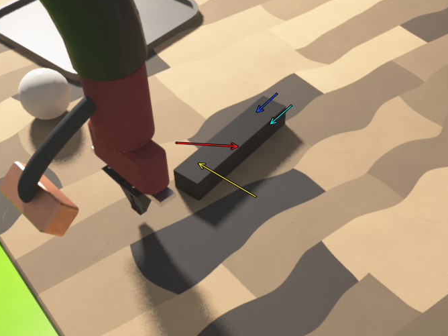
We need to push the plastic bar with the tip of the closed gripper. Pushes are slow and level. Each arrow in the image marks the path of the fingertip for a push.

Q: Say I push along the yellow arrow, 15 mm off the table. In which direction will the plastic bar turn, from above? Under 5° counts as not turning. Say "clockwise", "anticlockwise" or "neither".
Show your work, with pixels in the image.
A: The push goes from [255, 196] to [199, 163].
In the image, it goes mostly left.
The center of mass is at [232, 145].
The push's line passes below the center of mass.
Pushing left, below the center of mass, turns it clockwise.
Answer: clockwise
